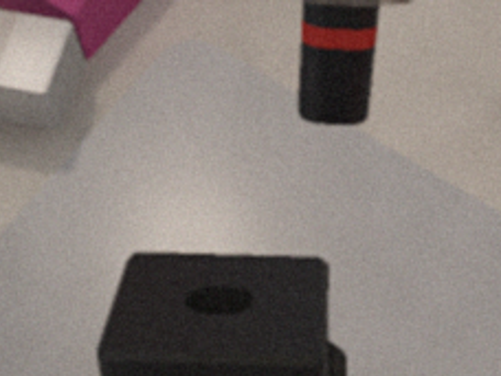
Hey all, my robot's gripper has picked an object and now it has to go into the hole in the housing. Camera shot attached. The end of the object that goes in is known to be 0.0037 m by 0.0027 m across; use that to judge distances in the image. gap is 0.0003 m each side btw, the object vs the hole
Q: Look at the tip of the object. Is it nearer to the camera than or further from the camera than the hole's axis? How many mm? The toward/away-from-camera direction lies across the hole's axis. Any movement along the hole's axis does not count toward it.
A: 1 mm nearer
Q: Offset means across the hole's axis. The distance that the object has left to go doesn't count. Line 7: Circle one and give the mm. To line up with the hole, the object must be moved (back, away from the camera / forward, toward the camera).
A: Back, away from the camera, 1 mm
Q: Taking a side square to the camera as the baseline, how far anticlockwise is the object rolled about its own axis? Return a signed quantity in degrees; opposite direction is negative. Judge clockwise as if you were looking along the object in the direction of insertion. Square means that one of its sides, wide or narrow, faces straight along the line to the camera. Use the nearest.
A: 3
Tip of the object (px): [332, 115]
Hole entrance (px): [219, 300]
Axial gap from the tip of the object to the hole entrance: 11 mm
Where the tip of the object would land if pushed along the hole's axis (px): [325, 307]
